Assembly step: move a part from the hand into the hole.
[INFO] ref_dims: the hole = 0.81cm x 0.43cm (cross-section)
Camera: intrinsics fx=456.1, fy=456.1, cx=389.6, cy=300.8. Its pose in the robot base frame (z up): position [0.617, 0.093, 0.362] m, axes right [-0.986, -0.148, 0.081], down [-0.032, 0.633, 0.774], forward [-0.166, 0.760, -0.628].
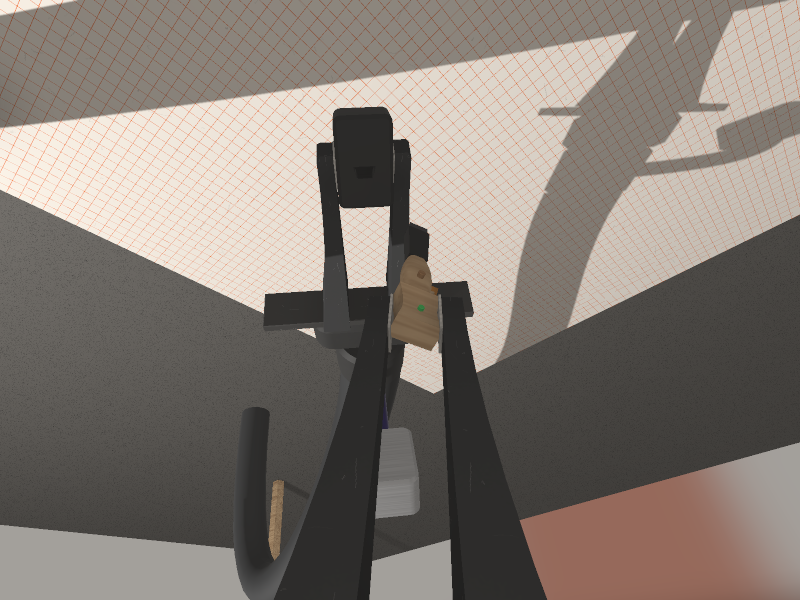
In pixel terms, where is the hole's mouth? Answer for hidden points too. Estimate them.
(364, 172)
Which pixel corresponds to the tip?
(416, 229)
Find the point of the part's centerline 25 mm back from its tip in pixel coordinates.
(416, 260)
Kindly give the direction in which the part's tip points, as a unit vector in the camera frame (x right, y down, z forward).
[0.05, -0.58, 0.81]
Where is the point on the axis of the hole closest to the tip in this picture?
(364, 173)
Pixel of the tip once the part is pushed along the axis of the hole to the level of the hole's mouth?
(416, 228)
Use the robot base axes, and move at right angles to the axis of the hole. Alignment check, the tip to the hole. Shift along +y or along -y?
-y
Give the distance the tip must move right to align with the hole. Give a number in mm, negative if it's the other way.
-13.8
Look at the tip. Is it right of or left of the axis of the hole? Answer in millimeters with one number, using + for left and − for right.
-13.8
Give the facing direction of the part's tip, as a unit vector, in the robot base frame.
[-0.17, 0.24, -0.96]
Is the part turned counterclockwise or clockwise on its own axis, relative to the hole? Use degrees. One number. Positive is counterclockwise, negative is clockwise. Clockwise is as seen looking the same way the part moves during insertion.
-24
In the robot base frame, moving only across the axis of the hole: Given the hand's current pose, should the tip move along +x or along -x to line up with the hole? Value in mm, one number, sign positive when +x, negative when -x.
23.0
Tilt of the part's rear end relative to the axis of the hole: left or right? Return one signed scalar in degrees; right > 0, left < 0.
-9
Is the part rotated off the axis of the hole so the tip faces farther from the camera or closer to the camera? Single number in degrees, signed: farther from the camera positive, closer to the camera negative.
-1
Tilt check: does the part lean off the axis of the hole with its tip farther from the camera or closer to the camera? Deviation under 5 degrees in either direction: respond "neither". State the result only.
neither
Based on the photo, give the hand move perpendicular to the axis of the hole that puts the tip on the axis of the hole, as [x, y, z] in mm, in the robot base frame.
[23.0, -19.7, -7.4]
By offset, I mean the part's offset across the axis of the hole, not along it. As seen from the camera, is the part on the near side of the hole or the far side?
far
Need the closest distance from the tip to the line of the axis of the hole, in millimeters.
31.2
